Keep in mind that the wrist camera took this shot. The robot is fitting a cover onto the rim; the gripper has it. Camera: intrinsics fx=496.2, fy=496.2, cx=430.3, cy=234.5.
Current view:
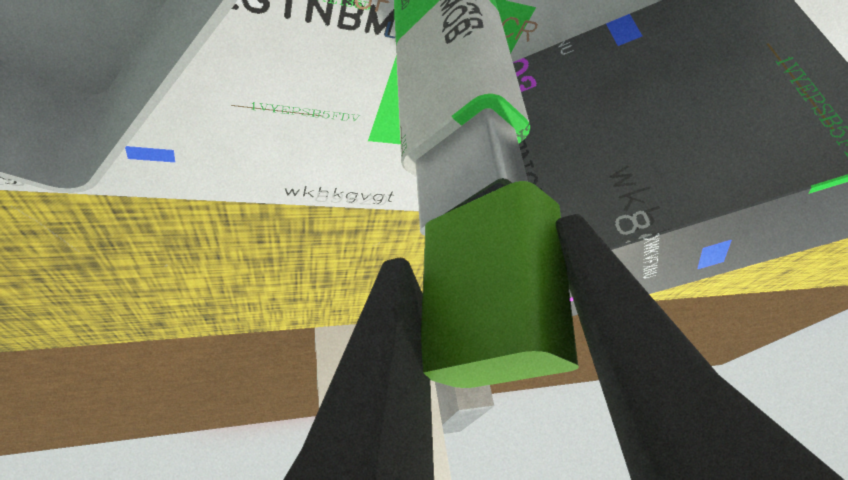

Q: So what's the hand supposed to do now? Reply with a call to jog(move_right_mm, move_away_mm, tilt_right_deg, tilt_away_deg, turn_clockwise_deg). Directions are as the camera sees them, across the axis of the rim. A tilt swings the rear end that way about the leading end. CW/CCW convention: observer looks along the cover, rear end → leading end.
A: jog(-3.1, 1.9, 7, -6, -1)
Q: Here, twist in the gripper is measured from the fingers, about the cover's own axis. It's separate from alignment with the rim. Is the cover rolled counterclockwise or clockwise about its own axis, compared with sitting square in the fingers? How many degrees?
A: Counterclockwise, 27.2 deg
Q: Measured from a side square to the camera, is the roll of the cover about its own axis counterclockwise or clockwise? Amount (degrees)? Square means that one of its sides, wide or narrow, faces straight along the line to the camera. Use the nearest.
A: Counterclockwise, 35.9 deg
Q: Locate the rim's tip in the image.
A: (474, 216)
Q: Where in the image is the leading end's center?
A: (489, 216)
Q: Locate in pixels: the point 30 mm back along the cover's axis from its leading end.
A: (494, 359)
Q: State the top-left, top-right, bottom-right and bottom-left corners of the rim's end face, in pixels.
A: (416, 231), (502, 175), (535, 200), (451, 250)
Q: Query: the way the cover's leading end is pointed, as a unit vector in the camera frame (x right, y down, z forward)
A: [0.03, -0.87, 0.49]
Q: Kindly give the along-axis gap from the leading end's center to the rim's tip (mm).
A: 2 mm
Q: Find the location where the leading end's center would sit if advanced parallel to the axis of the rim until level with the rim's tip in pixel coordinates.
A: (488, 208)
